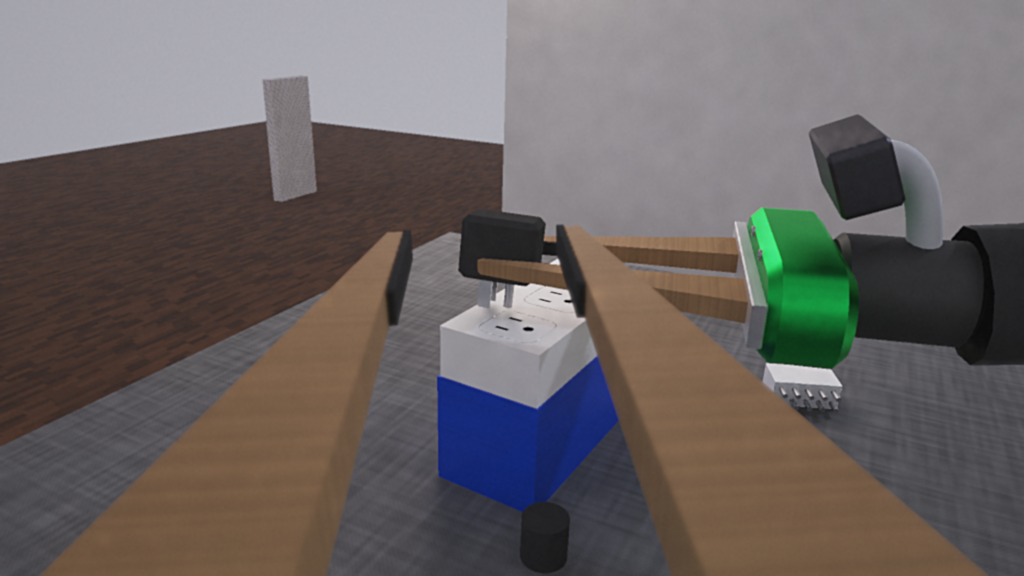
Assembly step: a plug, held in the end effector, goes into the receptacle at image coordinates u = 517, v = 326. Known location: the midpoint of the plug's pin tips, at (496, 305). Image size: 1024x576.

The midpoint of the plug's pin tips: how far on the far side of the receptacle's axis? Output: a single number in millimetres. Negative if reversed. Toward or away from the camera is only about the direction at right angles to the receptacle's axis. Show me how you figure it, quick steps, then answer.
Leading end at (496, 305), receptacle at (517, 326)
Gap along the axis ≈ 2.4 mm
Pushed straight in, it lands at (496, 309)
Its miss has a component of 15.9 px away from the camera
Scale that way ≈ 0.81 px/mm
Offset = 15.9 / 0.81 = 19.6 mm
Final answer: 19.6
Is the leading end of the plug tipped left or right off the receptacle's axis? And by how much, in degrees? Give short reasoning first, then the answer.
Leading end at (496, 305)
30 mm back along its center line: (502, 248)
If it were straight, that would be at (497, 249)
The difference has a component of 4.4 px right
At about 2.01 px/mm, that's 4.4 / 2.01 = 2.2 mm
Its back end leans asin(2.2 / 30) = 4° that way, so its leading end points left
Final answer: 4 degrees left
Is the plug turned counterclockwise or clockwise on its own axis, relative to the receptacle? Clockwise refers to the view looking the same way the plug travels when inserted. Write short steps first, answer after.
Across its leading end, its midline runs from (481, 302) to (512, 307)
Matched to the receptacle, that would run from (483, 301) to (510, 309)
So it's rolled about 19° counterclockwise
Final answer: Counterclockwise
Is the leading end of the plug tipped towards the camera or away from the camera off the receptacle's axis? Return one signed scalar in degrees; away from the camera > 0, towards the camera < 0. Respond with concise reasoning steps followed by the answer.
If it were straight, the plug would be seen about 67° from end-on
It's seen about 73° from end-on
Its back end leans 73 - 67 = 6° away from the camera, so its leading end points towards the camera
Final answer: -6
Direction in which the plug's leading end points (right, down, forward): [-0.10, 0.96, 0.27]
